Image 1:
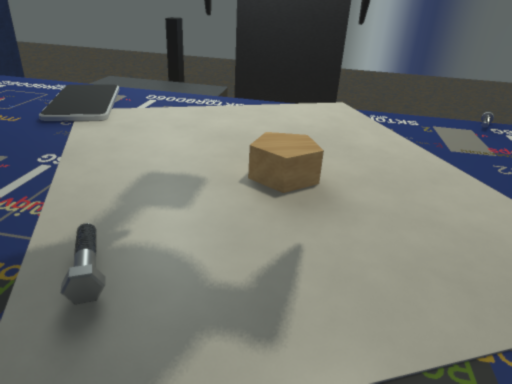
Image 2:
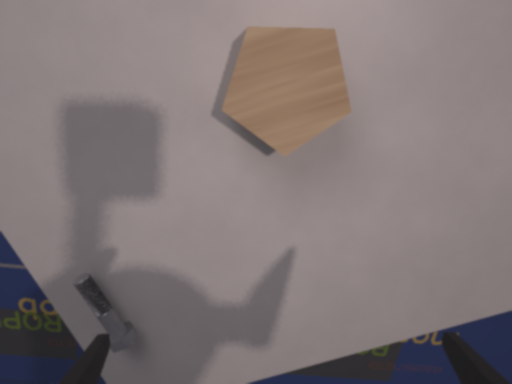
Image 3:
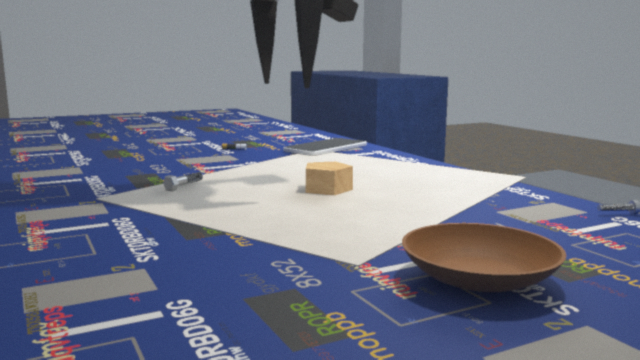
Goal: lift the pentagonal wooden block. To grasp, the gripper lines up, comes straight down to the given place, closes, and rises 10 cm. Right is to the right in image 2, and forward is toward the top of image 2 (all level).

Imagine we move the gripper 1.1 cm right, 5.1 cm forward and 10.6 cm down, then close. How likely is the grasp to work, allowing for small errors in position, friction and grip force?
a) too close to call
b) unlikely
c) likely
c
